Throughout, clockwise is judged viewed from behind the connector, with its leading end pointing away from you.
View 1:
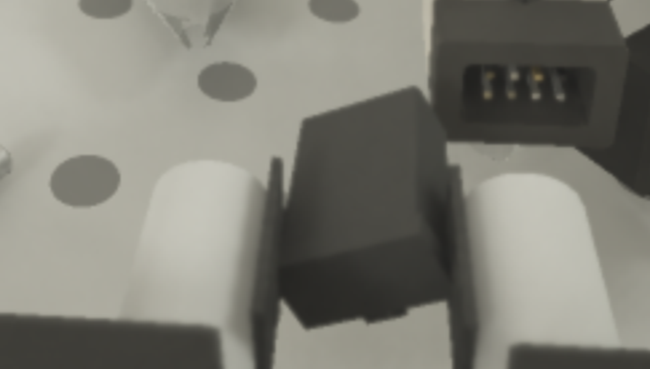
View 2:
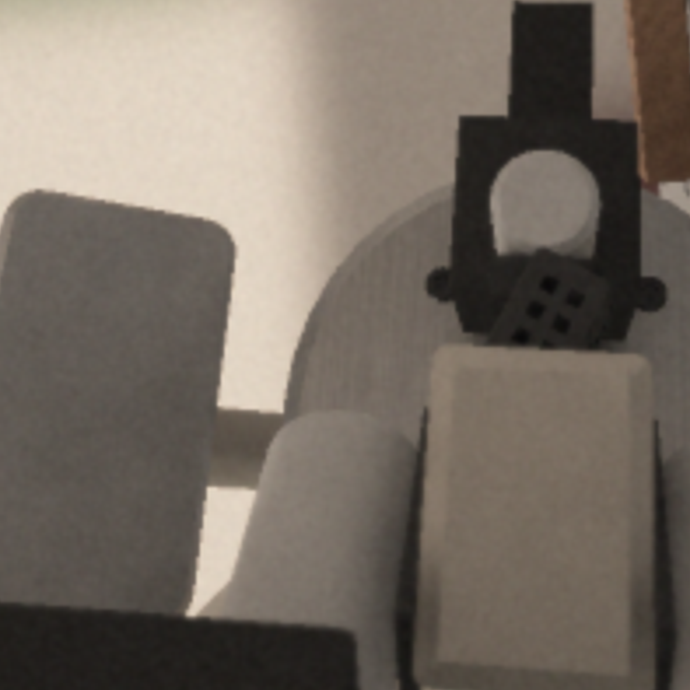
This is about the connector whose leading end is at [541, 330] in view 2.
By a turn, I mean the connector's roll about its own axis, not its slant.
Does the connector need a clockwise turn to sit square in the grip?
Yes
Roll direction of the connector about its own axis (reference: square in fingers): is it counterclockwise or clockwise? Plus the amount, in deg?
27° counterclockwise
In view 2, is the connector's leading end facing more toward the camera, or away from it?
Toward
